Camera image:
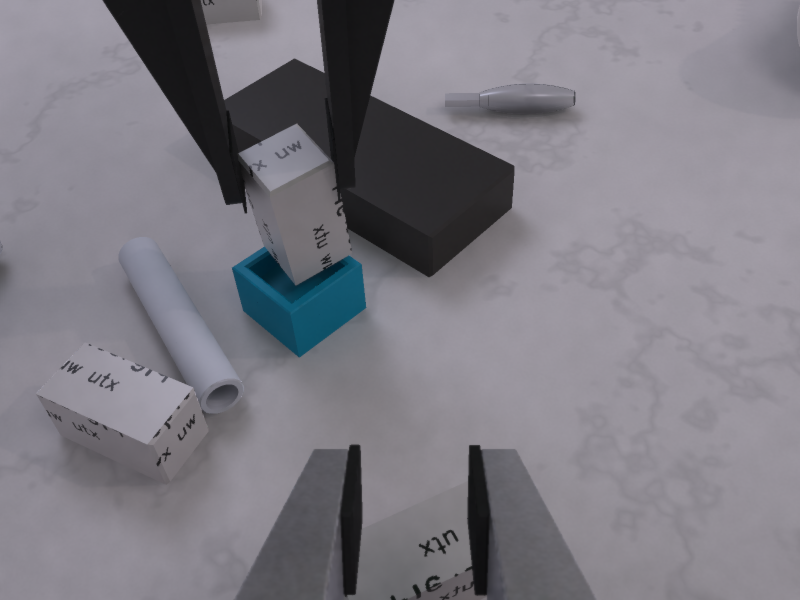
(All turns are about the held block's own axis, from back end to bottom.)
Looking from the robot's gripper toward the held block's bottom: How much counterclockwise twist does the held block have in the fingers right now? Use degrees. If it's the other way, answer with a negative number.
24.5
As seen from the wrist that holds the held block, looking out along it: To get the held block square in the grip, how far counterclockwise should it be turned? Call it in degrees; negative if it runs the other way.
-24.5
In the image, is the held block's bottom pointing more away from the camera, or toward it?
away
